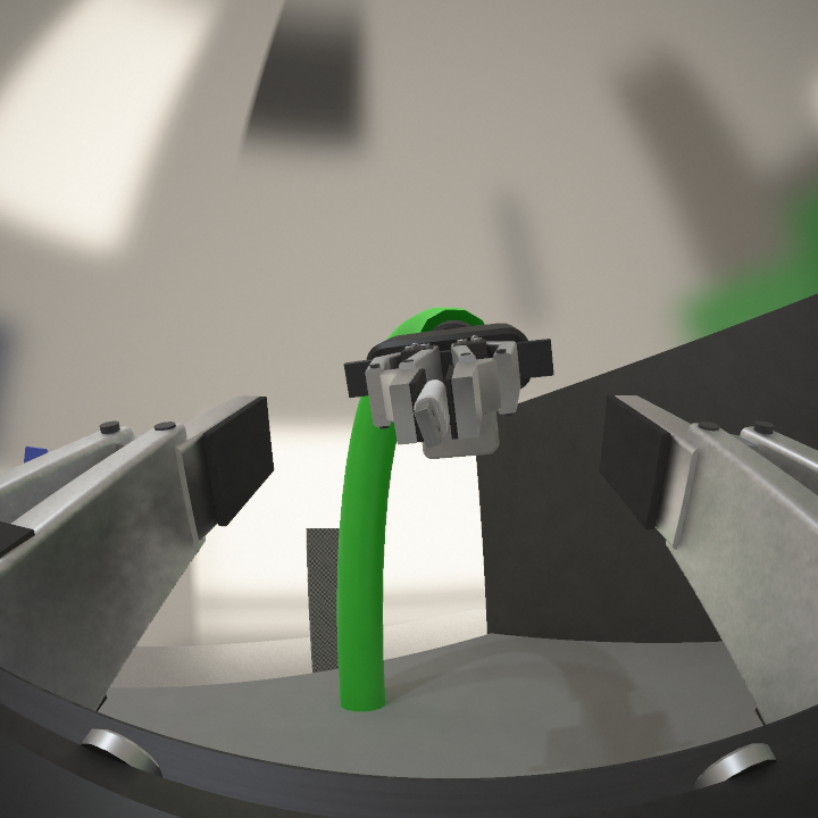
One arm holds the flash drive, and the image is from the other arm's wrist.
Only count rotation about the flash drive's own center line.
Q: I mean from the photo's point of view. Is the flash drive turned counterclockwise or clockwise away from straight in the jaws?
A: Counterclockwise

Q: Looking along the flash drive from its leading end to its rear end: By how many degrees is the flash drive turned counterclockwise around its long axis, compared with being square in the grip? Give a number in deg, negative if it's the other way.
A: +12

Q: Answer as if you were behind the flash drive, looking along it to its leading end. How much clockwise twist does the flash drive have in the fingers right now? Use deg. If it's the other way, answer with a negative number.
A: +12

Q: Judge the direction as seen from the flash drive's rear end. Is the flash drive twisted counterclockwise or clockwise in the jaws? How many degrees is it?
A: Clockwise, 12 degrees
